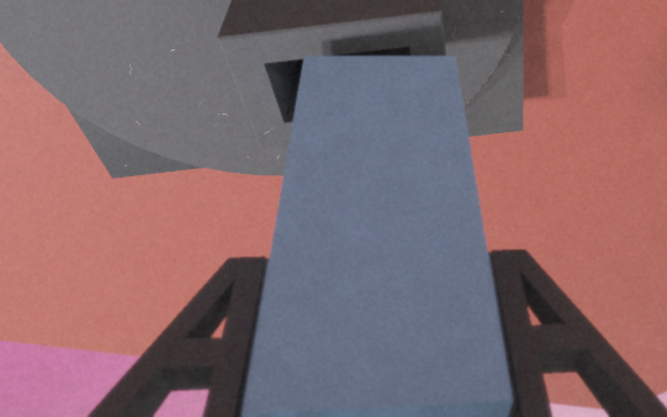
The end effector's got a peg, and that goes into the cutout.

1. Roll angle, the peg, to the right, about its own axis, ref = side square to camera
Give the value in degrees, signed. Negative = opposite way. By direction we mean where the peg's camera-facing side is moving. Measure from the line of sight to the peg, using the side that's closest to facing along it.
0

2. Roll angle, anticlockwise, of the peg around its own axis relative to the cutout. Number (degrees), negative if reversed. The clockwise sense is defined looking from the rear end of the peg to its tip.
-8

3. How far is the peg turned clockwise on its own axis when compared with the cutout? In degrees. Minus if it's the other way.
8
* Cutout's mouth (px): (344, 86)
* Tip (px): (380, 88)
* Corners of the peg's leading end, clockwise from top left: (304, 55), (455, 56), (449, 117), (310, 118)
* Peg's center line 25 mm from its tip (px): (380, 196)
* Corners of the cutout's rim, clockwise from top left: (263, 63), (409, 46), (418, 107), (284, 123)
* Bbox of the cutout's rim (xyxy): [263, 46, 418, 123]
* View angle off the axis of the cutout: 40°
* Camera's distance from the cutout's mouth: 11.3 cm
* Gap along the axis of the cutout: 0.4 cm
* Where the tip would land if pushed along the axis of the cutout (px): (380, 75)
